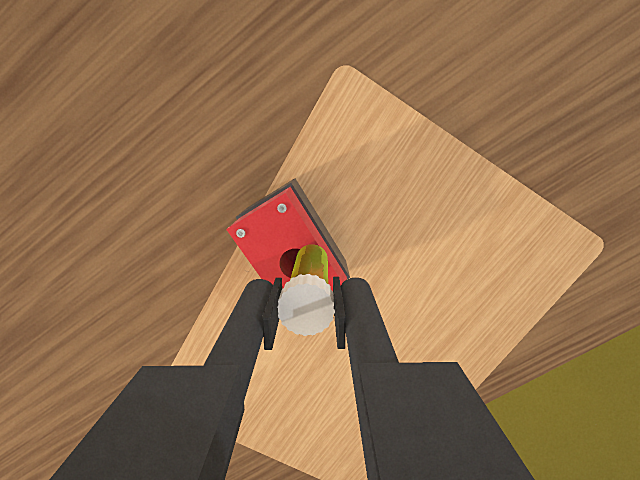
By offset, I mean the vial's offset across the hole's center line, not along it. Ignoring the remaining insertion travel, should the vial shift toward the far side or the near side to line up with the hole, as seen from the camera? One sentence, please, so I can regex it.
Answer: It should shift toward the far side.
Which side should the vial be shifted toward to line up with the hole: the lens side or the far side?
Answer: the far side
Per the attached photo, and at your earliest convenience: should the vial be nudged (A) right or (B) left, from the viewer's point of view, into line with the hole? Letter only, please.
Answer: B
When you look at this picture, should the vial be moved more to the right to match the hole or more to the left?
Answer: left
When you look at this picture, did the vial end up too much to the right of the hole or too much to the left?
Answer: right
